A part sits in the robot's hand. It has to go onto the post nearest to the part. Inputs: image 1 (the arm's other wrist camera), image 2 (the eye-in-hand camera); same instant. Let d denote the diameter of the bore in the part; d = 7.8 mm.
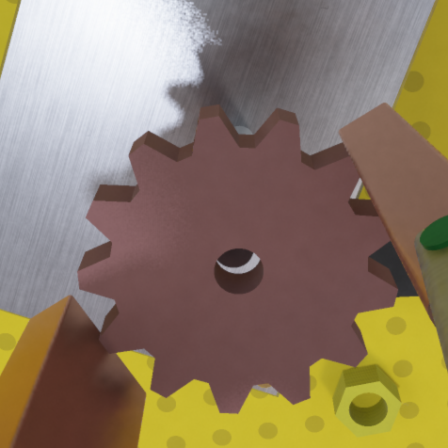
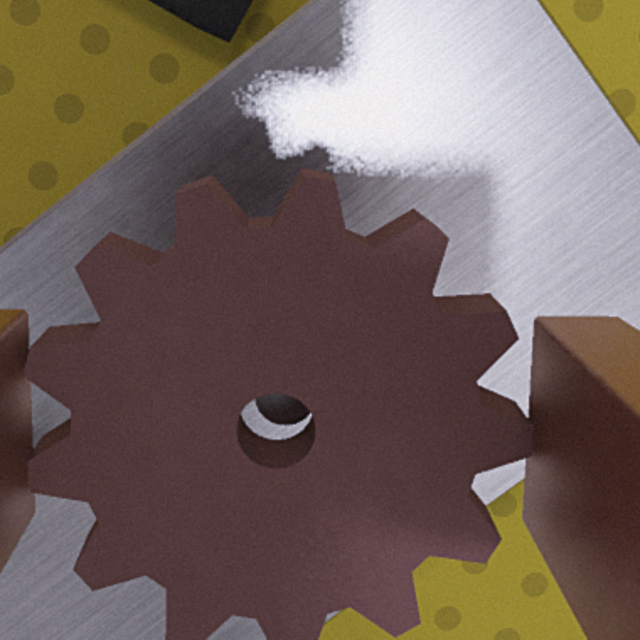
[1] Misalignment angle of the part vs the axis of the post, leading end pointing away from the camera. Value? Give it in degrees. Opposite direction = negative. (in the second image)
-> 0

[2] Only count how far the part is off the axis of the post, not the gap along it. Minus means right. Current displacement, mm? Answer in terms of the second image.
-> 1.1 mm

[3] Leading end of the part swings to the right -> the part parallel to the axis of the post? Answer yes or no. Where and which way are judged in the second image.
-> No

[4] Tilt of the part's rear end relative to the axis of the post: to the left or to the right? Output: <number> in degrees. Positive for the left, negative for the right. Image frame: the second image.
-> 2
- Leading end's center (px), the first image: (238, 251)
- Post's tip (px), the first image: (233, 249)
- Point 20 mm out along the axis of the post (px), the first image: (229, 307)
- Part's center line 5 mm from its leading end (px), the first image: (238, 264)
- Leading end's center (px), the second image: (276, 404)
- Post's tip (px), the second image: (286, 395)
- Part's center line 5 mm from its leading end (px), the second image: (276, 421)
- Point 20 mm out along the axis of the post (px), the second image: (294, 473)
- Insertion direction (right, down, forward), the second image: [-0.03, -0.17, 0.98]
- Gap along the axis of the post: 2.5 mm
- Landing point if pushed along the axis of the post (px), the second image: (275, 396)
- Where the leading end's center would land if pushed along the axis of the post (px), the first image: (238, 245)

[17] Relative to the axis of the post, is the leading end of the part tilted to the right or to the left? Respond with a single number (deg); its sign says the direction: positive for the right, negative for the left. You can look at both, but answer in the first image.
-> -2

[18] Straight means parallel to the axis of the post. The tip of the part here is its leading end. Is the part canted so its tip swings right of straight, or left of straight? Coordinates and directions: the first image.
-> Left
